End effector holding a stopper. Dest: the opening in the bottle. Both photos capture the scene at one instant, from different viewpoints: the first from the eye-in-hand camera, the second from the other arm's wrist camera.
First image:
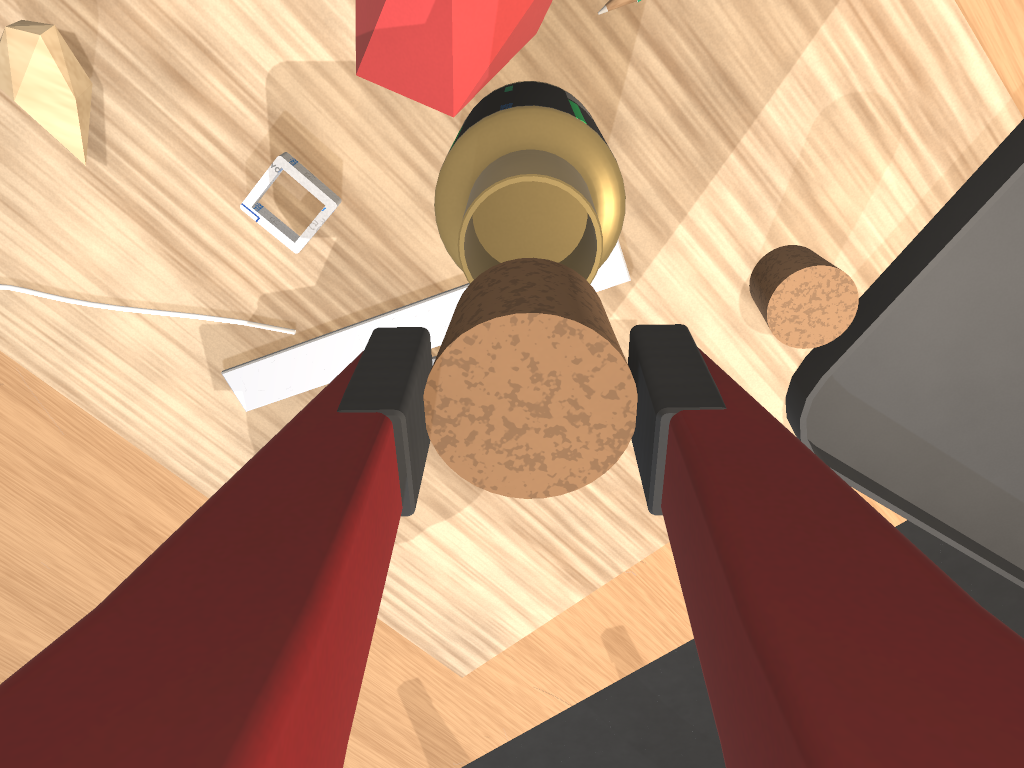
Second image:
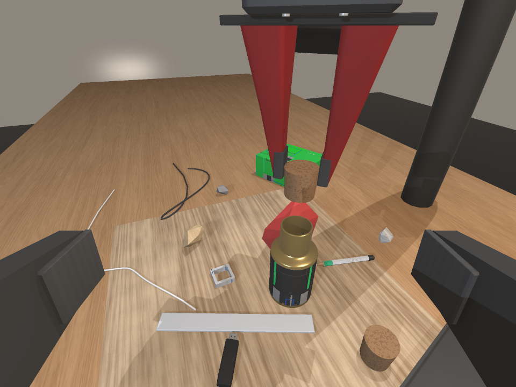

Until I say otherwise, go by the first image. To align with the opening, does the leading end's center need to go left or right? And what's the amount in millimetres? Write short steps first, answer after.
Leading end at x=529, y=332, opening at x=530, y=248
Gap along the axis ≈ 39.3 mm
Pushed straight in, it lands at x=528, y=261
Its miss has a component of 1.5 px left
Scale that way ≈ 4.42 px/mm
Offset = 1.5 / 4.42 = 0.3 mm
Answer: 0.3 mm right

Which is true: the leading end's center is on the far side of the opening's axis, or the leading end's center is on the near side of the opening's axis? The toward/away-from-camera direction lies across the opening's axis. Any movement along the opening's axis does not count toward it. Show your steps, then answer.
The first image: leading end at x=529, y=332, opening at x=530, y=248
The second image: leading end at x=299, y=194, opening at x=296, y=225
Let g be the gap along the axis, d the offset away from the first image's camera, and s the offset to the right in the first image
s ≈ -0.3 mm
In the first image it looks 14.7 mm out along the axis: 0.3 g + 0.95 d = 14.7
In the second image it looks 28.5 mm out along the axis: 0.77 g - 0.63 d - 0.1 s = 28.5
Solving: g = 39.4 mm, d = 3.0 mm
Answer: Far side
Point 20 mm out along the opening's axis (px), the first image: x=530, y=279
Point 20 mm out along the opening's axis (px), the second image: x=298, y=209
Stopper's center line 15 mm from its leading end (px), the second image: x=300, y=180
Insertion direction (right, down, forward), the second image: [0.00, 0.84, 0.55]
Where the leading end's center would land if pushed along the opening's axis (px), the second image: x=295, y=226
